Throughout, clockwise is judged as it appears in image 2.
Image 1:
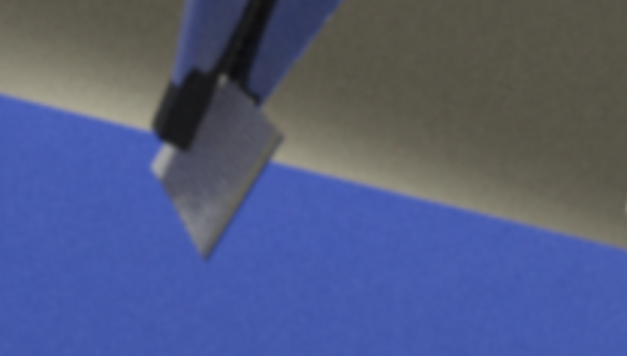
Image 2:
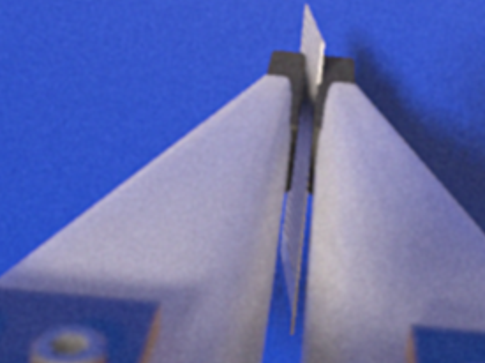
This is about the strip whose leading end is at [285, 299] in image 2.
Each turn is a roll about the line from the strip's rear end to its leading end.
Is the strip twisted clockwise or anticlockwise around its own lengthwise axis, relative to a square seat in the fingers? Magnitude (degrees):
anticlockwise, 9°

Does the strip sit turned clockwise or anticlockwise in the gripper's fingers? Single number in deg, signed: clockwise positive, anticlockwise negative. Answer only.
-9

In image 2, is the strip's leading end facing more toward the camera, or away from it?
away
